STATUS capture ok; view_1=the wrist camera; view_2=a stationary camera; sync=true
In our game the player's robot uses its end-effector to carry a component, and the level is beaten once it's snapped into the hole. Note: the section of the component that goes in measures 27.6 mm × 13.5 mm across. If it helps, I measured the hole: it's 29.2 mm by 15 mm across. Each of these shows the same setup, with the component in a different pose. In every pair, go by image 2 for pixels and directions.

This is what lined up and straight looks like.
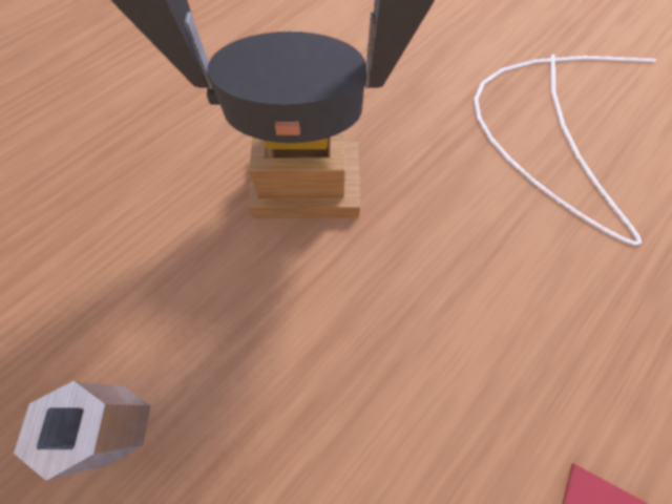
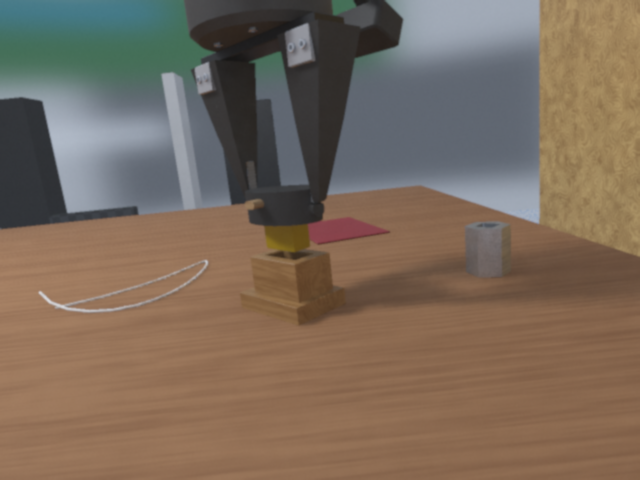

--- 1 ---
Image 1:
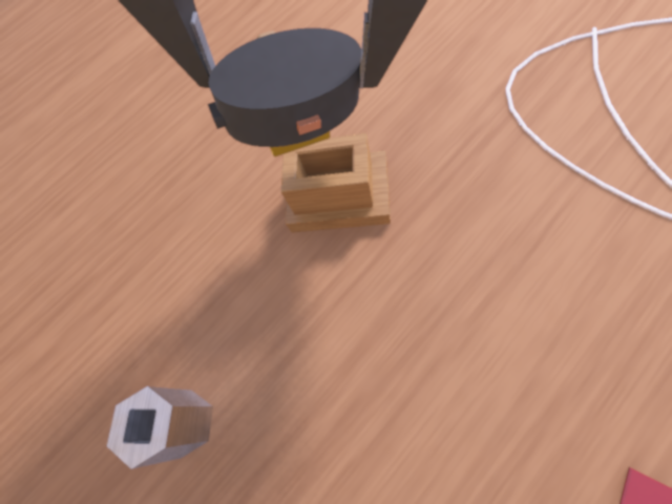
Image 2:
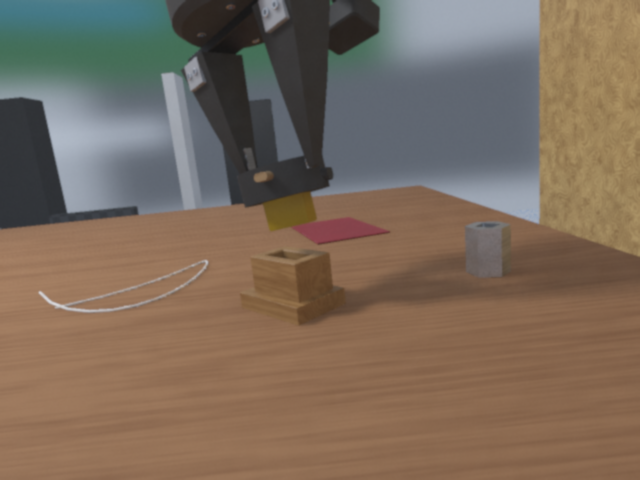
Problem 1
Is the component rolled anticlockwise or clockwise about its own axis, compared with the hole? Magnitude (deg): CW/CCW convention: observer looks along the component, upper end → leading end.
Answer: 23° anticlockwise

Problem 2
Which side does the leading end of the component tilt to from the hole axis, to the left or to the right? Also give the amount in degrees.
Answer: 7° right

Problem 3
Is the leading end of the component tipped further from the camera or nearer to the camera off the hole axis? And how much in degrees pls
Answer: 8° nearer

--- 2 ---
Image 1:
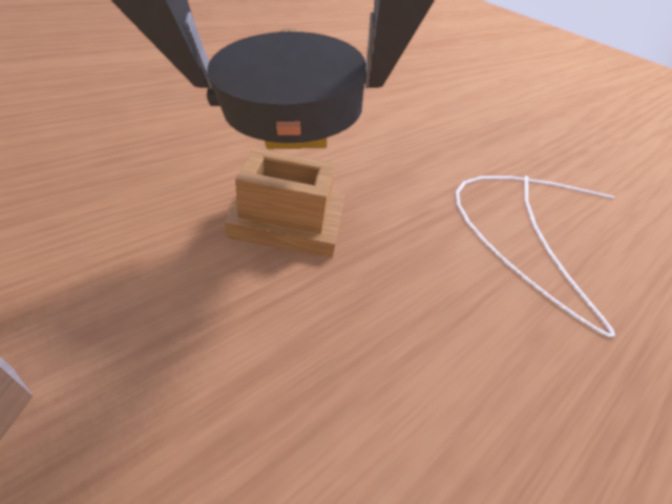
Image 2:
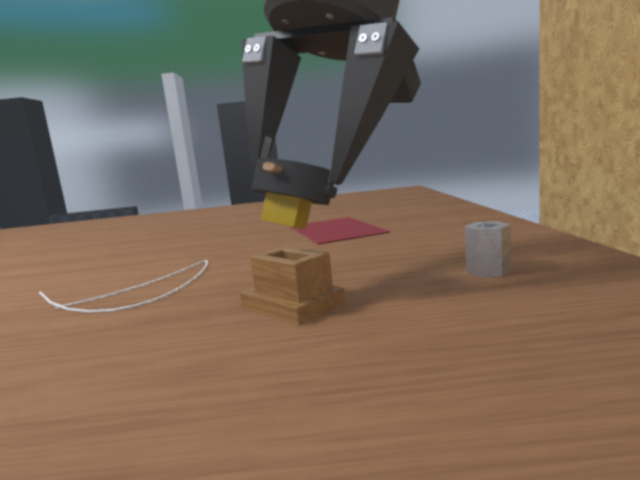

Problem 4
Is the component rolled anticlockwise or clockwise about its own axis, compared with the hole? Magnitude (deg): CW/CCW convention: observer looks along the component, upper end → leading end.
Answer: 11° anticlockwise

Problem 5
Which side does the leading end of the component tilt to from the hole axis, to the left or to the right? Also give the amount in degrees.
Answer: 19° left

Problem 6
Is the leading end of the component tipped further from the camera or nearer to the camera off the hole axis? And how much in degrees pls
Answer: 10° nearer
